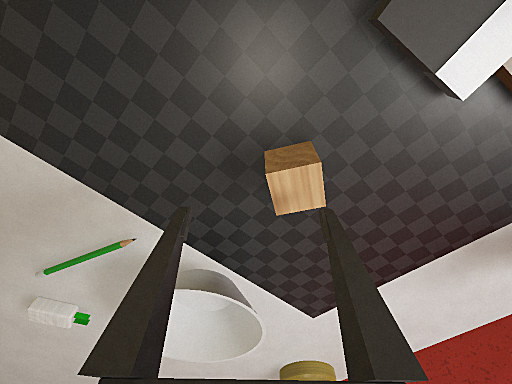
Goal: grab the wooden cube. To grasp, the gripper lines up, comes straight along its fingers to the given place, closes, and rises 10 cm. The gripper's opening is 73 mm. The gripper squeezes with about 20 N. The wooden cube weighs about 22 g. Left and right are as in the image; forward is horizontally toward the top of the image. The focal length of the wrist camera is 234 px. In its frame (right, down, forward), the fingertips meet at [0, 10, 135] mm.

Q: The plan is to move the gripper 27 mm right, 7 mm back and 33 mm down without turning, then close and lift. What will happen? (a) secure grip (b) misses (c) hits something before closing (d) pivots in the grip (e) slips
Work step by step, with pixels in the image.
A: Open fingertips: [242, 187] and [345, 189]
Their height above the table: 16 mm
Way in: clear.
The fingers overlap it by 18 mm from their tips.
Width at the pads: 34 mm
Once gripped, the pads press on it about 5° from head-on.
Weight: about 22 g
Center of mass: [293, 177]
The pads can hold that.
Answer: a
